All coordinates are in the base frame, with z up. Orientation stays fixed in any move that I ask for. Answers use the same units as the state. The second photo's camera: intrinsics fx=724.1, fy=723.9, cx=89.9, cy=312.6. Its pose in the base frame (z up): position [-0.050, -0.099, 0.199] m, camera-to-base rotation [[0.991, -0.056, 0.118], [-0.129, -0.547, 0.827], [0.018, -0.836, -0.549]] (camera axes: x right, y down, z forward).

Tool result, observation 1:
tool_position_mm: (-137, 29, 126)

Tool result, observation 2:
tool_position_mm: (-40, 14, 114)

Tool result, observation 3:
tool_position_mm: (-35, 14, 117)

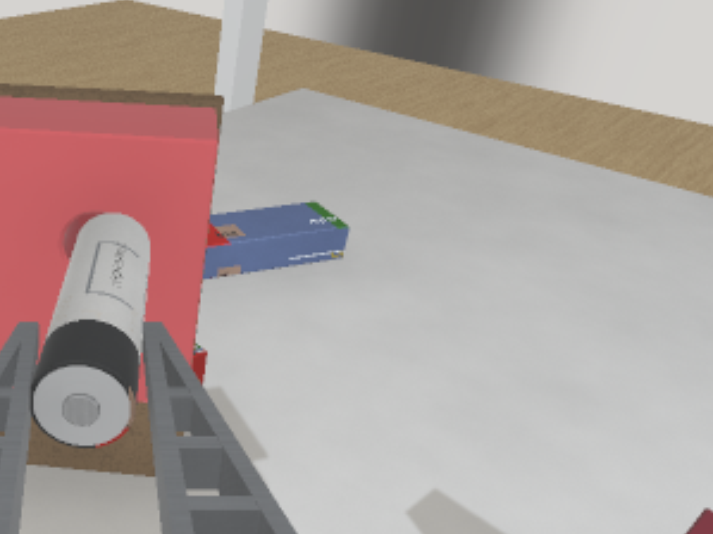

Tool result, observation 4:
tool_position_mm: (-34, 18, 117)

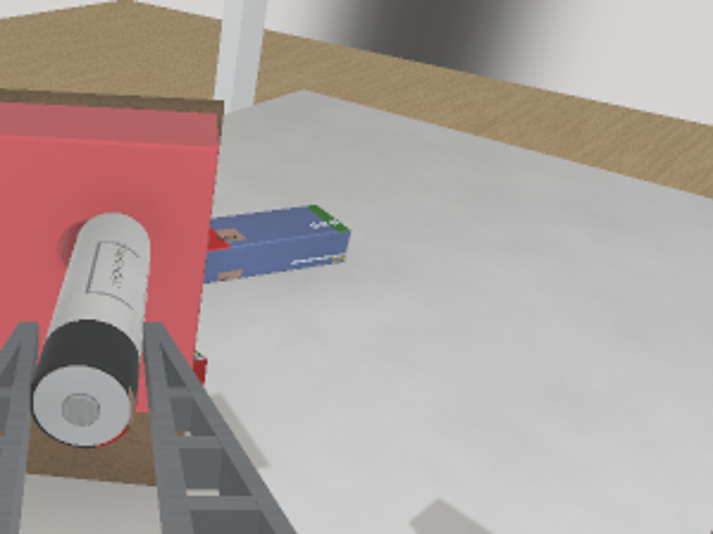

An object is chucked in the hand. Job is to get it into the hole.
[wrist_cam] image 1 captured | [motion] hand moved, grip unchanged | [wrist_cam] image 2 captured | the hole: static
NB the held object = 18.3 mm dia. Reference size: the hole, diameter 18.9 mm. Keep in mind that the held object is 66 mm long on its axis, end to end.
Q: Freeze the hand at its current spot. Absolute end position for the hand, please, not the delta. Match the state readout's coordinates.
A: (-34, 18, 117)
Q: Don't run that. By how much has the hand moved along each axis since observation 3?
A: (1, 4, 0)
